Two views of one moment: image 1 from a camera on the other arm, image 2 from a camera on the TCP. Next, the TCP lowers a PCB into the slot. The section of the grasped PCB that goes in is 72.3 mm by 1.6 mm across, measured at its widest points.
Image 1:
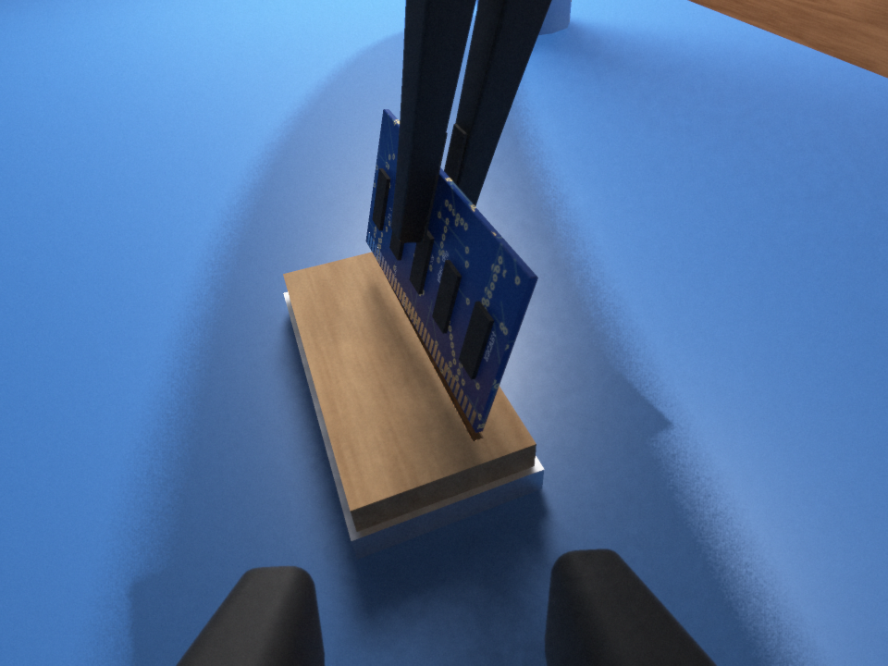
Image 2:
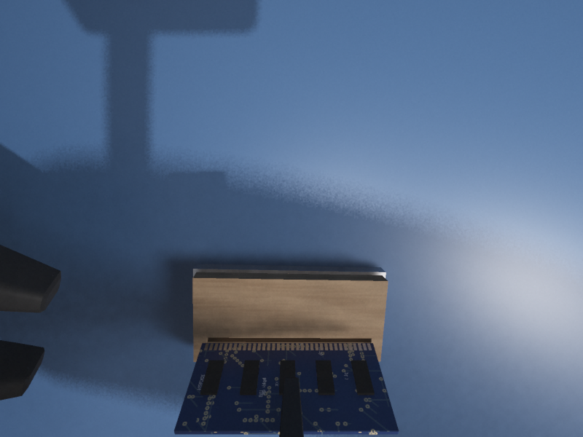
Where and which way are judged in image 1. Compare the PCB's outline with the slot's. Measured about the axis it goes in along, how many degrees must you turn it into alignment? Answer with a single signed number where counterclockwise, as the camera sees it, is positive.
-3 degrees

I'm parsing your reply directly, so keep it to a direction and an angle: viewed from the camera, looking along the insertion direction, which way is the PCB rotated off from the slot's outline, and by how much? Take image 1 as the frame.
counterclockwise 3°

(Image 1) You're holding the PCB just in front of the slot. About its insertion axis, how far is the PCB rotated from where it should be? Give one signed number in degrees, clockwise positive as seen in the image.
-3°

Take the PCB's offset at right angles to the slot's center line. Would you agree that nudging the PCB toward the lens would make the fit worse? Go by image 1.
Yes

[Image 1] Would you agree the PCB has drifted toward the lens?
Yes

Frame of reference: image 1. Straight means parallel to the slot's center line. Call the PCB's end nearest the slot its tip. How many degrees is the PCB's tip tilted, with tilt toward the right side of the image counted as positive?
-15°

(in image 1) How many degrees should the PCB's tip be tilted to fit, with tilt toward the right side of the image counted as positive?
15°

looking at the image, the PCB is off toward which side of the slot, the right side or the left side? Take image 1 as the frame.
the left side

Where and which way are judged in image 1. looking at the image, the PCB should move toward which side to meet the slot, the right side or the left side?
the right side
